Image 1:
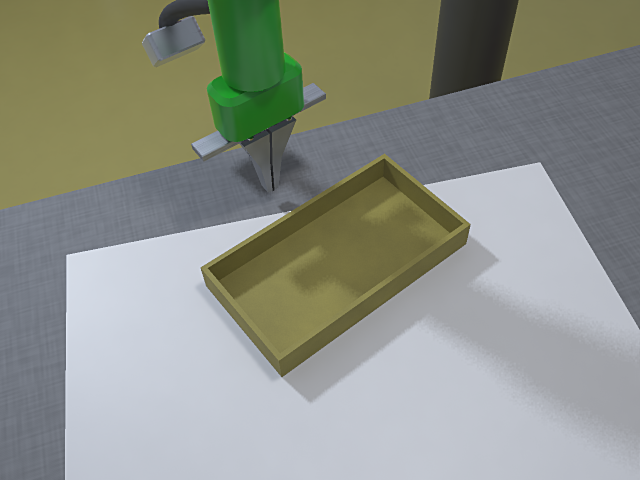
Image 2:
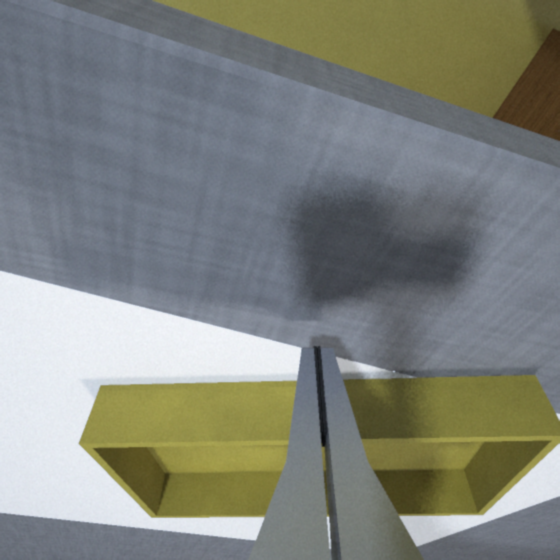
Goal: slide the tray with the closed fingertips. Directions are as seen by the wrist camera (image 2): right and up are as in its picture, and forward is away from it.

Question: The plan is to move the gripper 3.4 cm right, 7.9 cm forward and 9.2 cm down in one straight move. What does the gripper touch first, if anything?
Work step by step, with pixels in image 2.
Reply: Path of the gripper's tip: (316, 354) to (366, 498)
Height above the table: 1.5 cm to 2.2 cm
After 3.6 cm, a finger hits the tray at (352, 439).
Answer: The tray

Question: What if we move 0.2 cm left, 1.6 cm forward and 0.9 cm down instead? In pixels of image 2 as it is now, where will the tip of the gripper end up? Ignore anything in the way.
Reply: (305, 371)

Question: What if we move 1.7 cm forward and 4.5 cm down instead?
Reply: (311, 467)

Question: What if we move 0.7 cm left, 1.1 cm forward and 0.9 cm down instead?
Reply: (292, 372)
